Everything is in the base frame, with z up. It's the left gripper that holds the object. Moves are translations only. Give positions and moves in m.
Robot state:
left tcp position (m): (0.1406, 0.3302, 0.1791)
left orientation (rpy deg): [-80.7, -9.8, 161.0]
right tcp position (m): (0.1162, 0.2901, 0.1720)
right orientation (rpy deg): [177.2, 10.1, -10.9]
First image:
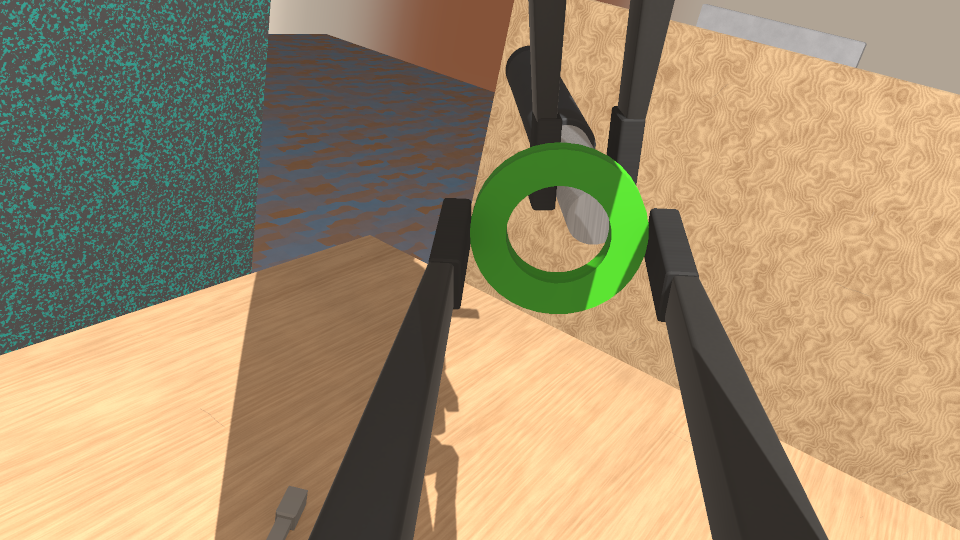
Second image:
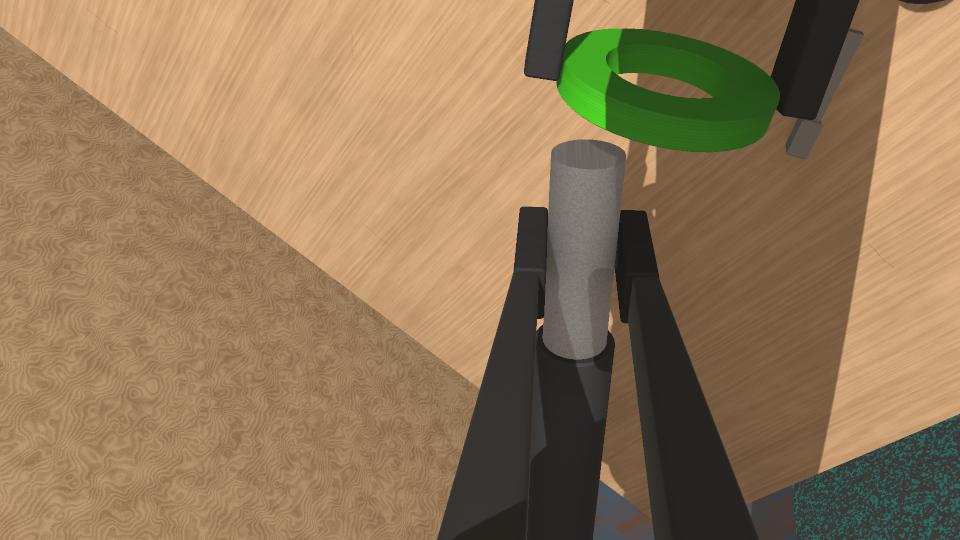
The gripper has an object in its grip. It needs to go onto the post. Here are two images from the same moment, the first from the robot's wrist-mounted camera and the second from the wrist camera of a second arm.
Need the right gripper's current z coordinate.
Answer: 0.1720
